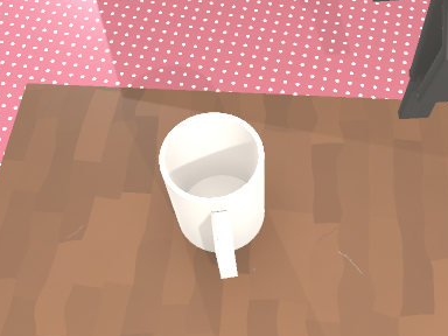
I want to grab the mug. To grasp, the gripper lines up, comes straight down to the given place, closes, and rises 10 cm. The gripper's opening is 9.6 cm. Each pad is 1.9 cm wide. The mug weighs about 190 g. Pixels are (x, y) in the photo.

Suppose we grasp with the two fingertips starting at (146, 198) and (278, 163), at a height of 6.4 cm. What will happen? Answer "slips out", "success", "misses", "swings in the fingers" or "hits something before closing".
success
